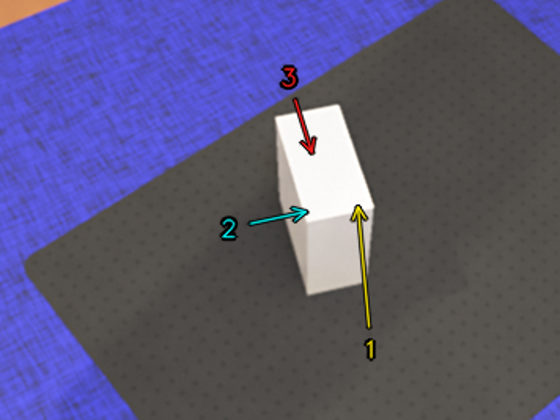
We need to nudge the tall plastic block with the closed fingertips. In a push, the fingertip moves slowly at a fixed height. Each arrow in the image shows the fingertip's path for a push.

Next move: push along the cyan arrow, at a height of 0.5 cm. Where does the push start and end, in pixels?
From (250, 223) to (305, 211)

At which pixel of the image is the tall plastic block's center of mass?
(322, 202)

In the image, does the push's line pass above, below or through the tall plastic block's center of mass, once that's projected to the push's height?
Above it

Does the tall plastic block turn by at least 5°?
Yes.
